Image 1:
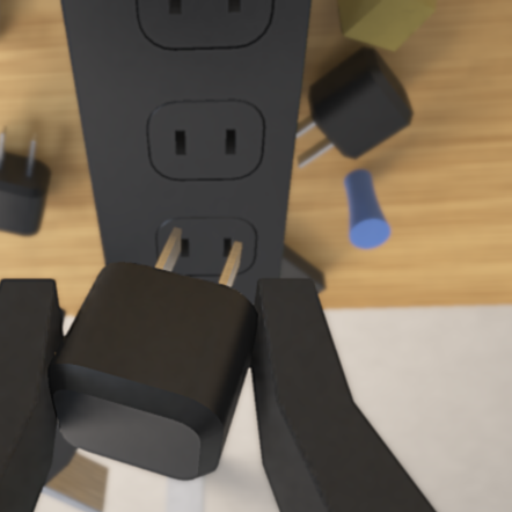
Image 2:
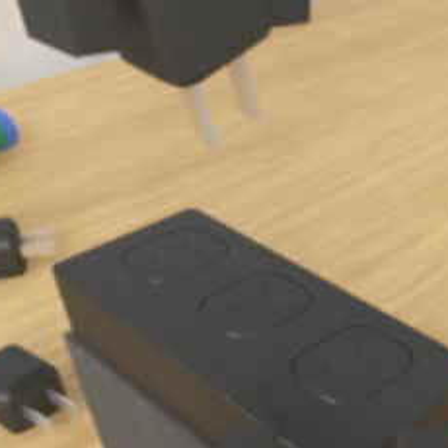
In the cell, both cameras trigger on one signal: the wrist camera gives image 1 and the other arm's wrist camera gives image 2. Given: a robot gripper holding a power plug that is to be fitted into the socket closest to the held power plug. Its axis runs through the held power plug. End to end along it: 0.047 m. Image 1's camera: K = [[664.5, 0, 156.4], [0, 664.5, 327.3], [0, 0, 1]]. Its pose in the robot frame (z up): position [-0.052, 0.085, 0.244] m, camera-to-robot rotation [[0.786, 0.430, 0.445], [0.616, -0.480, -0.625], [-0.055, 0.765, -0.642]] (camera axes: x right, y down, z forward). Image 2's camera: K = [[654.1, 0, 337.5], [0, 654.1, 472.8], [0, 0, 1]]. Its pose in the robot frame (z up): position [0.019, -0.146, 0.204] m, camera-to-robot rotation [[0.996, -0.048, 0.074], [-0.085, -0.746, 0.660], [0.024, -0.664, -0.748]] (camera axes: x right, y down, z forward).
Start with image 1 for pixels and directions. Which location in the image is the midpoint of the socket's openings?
[205, 142]
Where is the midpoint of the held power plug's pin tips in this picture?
[207, 244]
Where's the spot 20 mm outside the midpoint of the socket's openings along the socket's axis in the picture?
[204, 192]
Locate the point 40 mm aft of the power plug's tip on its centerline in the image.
[141, 403]
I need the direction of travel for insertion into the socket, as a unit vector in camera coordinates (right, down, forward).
[0.06, -0.76, 0.64]
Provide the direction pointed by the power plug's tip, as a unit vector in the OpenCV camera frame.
[0.33, -0.74, 0.58]
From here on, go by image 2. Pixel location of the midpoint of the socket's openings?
[256, 303]
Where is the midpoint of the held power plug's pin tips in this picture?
[230, 130]
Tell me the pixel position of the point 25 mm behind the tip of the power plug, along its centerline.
[192, 11]
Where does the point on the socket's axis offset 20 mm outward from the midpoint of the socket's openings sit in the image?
[250, 235]
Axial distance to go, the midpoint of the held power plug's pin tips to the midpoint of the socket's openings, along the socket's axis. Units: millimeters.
43.6 mm
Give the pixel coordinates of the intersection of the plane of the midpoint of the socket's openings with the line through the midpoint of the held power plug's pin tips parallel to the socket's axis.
[245, 294]
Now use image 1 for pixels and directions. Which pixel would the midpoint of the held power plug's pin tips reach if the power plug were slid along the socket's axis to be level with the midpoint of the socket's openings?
[208, 124]
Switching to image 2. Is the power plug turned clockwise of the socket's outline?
Yes.
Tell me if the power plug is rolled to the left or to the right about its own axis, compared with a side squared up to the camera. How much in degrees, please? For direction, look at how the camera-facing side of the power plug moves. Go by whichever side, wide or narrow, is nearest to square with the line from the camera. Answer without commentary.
right, 29°
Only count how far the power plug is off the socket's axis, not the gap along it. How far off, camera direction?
4.6 mm too far from the camera.
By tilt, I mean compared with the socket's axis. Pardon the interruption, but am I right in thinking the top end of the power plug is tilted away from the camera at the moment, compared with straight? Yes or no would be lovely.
No
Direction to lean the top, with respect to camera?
Away from the camera.
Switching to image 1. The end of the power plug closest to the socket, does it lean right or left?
It leans right.
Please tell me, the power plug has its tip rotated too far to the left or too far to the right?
Too far to the right.
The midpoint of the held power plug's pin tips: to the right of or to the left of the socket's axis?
right
